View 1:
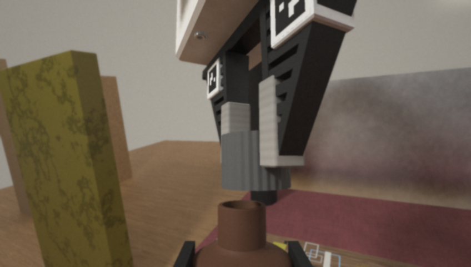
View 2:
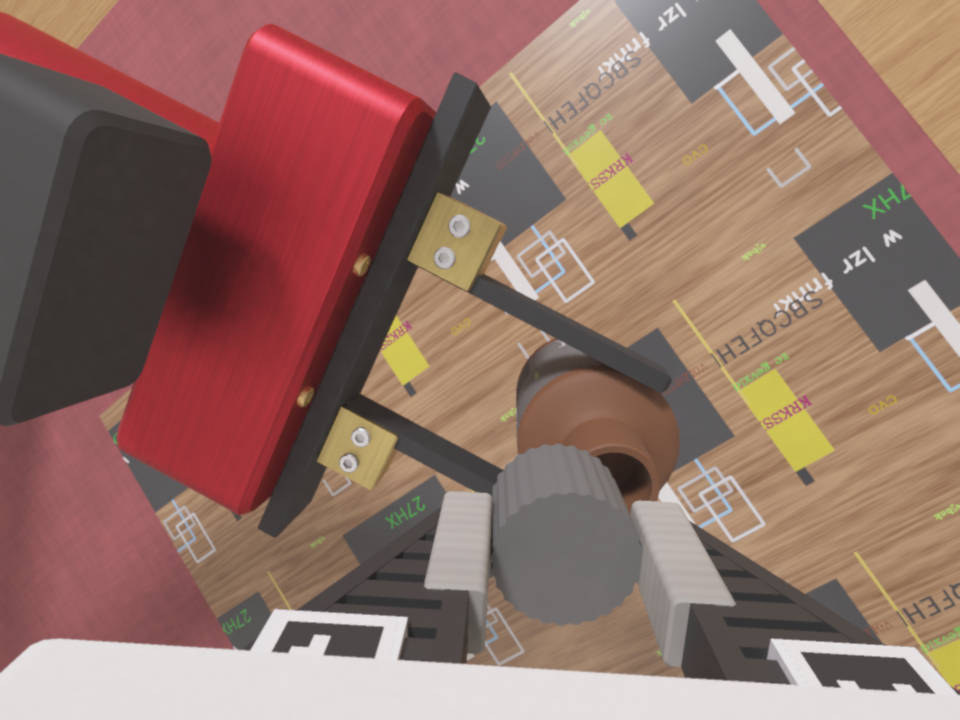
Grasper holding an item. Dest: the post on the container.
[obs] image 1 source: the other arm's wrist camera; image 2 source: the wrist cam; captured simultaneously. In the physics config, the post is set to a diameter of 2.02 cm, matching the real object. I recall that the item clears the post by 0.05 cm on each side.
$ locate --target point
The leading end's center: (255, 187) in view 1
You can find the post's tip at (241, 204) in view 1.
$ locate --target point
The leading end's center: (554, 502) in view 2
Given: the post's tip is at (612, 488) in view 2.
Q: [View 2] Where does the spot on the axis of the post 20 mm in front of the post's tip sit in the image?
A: (632, 541)

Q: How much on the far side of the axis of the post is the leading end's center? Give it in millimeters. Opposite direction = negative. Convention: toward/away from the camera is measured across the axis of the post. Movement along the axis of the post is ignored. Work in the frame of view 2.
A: -4.4

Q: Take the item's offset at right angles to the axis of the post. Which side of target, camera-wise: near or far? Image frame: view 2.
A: Near.

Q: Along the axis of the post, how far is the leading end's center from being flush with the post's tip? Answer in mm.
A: 8.6 mm

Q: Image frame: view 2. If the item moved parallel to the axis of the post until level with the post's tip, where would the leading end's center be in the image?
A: (551, 482)

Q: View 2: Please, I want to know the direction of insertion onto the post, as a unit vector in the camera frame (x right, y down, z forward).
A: [0.05, -0.26, 0.96]

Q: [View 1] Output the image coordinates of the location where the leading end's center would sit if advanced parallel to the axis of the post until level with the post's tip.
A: (256, 210)

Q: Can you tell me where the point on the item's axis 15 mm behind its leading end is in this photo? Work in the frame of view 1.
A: (254, 146)

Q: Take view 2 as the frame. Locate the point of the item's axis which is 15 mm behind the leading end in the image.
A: (563, 546)

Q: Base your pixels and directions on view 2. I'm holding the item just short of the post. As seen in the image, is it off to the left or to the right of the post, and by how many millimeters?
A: To the left, 12.4 mm

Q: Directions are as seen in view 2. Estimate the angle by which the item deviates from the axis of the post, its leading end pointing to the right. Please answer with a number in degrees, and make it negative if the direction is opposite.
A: -2

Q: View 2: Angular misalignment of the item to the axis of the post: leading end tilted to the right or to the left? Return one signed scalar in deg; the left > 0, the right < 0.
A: 2

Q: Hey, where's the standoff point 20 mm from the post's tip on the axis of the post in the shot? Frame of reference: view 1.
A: (241, 156)

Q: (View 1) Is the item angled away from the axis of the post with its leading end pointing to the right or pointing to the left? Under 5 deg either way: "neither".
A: neither
